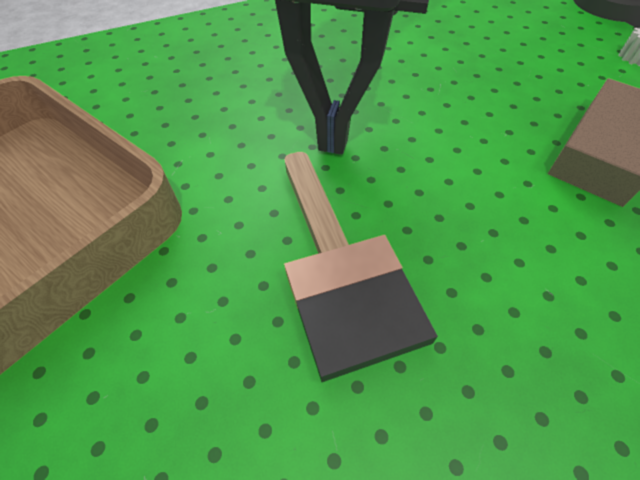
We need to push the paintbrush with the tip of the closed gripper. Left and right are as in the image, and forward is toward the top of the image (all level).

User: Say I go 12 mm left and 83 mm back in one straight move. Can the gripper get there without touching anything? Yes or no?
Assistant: No
